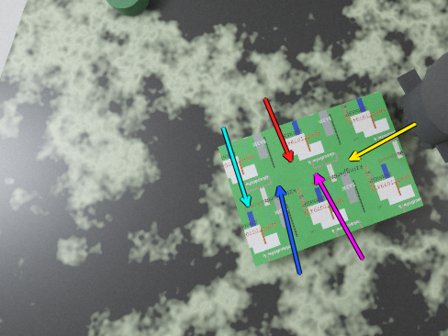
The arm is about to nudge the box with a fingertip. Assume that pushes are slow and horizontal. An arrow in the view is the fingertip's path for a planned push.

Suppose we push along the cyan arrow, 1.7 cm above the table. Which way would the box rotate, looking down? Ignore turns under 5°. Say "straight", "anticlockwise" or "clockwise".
anticlockwise
